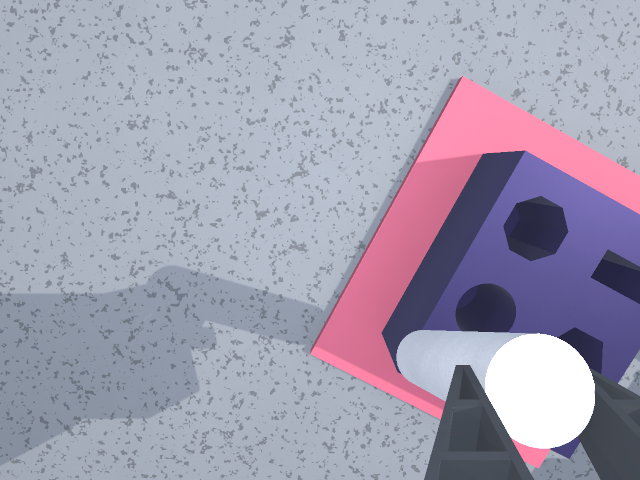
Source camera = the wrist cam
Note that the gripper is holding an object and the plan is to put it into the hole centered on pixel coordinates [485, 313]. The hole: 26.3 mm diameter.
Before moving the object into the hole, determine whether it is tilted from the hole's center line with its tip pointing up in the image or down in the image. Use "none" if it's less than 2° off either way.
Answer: Down
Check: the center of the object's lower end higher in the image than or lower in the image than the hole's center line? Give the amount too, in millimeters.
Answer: Lower, 14.7 mm
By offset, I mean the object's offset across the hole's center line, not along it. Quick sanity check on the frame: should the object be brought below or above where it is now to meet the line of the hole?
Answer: Above
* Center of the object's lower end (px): [423, 357]
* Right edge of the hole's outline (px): [516, 313]
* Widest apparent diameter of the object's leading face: 56 px
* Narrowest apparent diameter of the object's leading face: 54 px
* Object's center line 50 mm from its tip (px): [459, 367]
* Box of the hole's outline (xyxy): [455, 283, 516, 342]
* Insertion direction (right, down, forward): [-0.01, -0.15, 0.99]
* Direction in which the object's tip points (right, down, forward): [-0.02, 0.17, 0.99]
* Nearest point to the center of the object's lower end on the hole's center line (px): [496, 322]
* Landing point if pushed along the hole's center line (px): [417, 346]
